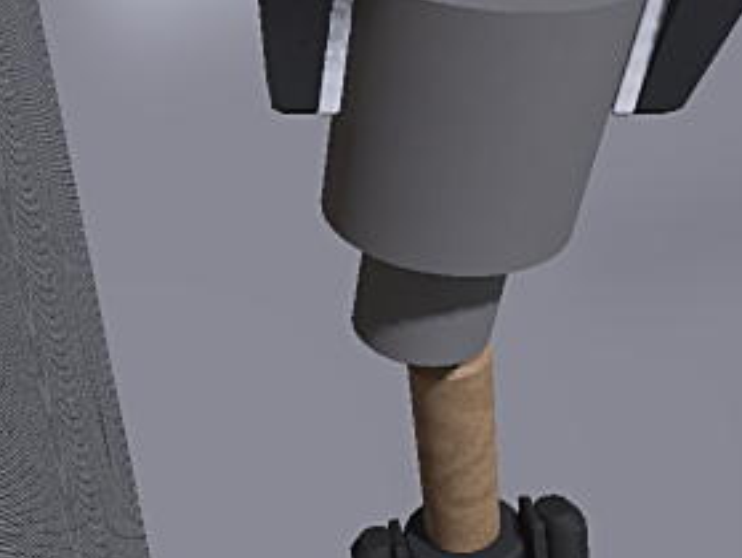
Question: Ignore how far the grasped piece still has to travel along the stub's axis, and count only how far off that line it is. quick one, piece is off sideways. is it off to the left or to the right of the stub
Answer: to the left
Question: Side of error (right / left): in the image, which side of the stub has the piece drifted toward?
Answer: Left
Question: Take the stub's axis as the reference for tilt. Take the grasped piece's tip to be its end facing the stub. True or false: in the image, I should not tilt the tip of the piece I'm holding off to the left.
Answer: True
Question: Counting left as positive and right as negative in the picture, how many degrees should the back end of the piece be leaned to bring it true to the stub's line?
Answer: 15°
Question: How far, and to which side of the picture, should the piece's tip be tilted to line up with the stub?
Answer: 15° to the right
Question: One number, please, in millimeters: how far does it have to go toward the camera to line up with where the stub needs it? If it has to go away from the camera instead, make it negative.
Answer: -3 mm
